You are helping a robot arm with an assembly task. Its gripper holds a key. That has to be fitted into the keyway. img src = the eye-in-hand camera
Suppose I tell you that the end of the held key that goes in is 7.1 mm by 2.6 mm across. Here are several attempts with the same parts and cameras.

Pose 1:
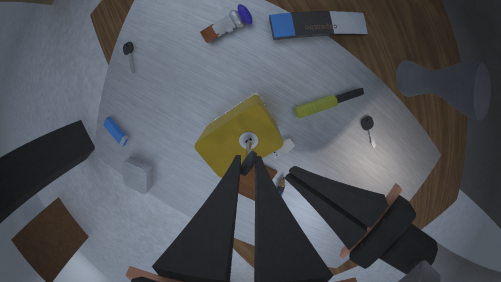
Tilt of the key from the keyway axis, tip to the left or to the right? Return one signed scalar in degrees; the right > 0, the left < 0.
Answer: 0
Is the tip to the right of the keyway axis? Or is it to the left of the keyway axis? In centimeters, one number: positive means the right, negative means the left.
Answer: +0.07
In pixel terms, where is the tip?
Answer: (249, 140)
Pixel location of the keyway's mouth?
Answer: (248, 140)
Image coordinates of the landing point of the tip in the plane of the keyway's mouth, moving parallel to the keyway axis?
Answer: (249, 139)

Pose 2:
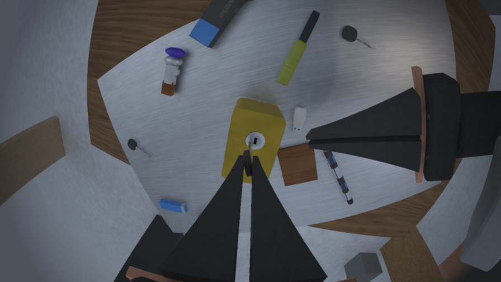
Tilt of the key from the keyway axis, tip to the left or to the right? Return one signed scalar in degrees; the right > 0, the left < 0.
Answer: +2
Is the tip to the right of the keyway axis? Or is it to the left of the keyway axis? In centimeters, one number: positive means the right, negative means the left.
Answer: -0.46
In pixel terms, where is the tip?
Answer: (250, 141)
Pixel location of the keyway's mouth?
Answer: (255, 141)
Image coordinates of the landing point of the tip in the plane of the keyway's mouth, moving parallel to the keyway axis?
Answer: (250, 140)

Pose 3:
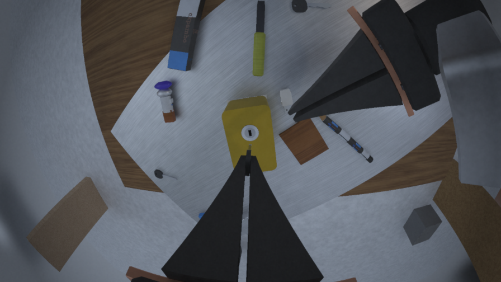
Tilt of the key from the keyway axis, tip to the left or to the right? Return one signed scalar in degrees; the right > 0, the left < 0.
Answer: +2
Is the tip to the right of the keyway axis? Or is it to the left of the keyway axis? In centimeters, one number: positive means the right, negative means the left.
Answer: +0.07
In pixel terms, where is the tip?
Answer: (250, 145)
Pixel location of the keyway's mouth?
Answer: (250, 133)
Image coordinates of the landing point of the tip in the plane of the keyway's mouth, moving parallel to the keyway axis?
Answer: (250, 136)
